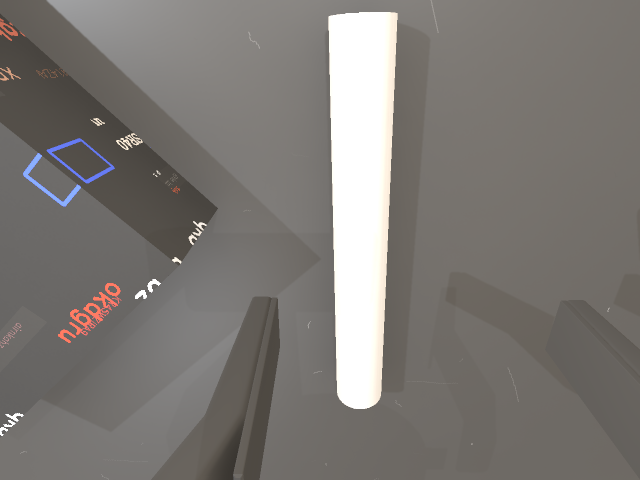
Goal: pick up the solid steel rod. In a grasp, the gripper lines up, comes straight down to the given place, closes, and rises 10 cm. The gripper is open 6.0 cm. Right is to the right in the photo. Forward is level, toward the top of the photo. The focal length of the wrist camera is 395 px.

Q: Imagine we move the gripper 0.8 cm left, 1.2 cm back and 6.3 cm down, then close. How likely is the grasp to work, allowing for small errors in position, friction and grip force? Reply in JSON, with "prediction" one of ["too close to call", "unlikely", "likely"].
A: {"prediction": "likely"}

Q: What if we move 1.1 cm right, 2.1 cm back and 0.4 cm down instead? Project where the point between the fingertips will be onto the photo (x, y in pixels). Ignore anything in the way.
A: [444, 381]

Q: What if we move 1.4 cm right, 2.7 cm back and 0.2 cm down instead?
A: [455, 407]

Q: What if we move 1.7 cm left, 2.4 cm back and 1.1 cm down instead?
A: [336, 368]

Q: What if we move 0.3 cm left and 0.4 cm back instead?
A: [398, 336]
